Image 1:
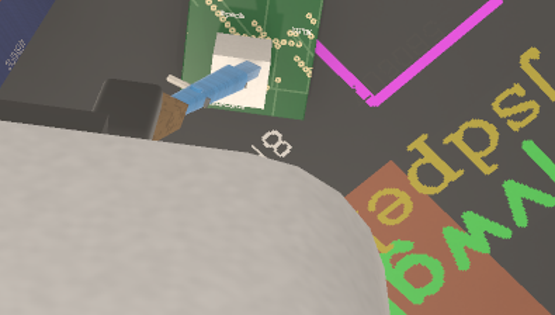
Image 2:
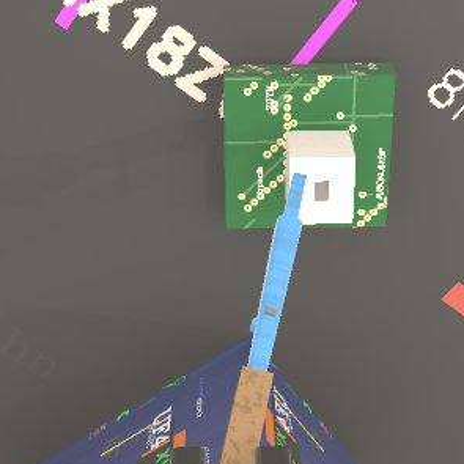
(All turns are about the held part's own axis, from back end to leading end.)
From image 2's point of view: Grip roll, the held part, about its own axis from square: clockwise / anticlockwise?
clockwise
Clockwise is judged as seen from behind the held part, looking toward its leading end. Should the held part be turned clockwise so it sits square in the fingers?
no
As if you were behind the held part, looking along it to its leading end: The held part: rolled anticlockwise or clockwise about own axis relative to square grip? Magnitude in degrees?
10° clockwise
